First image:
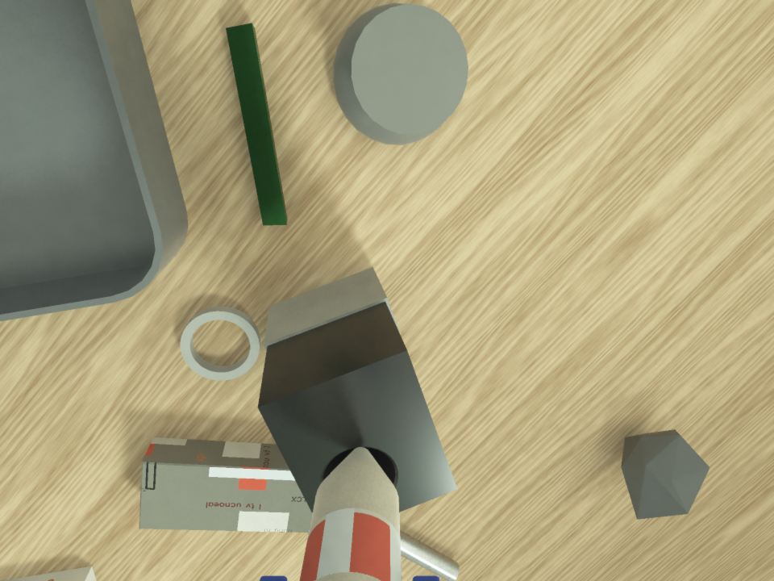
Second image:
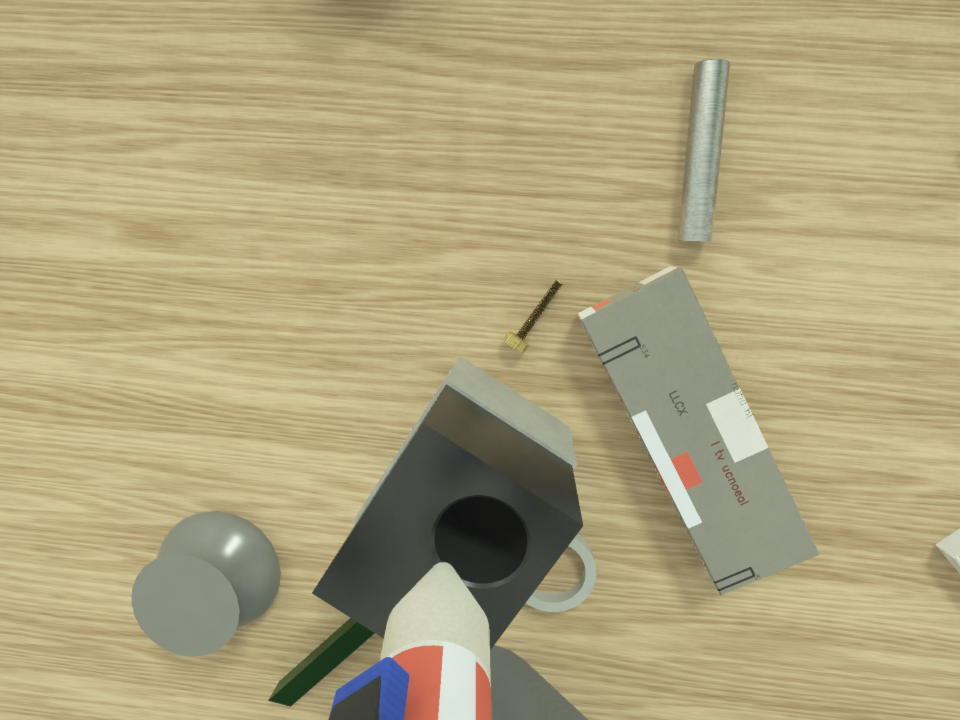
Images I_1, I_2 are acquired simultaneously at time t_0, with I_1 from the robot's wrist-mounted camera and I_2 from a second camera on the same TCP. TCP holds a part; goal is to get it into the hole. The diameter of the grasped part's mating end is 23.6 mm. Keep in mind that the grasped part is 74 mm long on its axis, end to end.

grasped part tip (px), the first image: (360, 454)
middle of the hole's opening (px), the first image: (359, 479)
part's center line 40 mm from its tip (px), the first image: (353, 556)
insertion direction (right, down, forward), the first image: [-0.16, -0.32, 0.93]
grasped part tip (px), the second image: (443, 571)
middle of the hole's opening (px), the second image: (480, 542)
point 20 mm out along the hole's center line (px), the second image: (473, 583)
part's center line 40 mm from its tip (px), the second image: (432, 700)
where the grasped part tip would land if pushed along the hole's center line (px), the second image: (444, 566)
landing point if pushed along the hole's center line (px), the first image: (359, 449)
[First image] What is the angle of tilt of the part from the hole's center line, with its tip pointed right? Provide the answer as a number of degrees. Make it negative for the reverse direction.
9
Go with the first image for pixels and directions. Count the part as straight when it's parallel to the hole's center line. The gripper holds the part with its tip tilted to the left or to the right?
The tip is tilted to the right.
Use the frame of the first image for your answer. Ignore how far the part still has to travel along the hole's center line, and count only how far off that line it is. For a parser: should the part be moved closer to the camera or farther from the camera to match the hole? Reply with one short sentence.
It should be moved farther from the camera.
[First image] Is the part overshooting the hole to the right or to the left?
right
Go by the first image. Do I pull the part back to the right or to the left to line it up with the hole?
left
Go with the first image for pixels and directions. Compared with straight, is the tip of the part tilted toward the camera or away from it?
The tip is tilted 2° away from the camera.
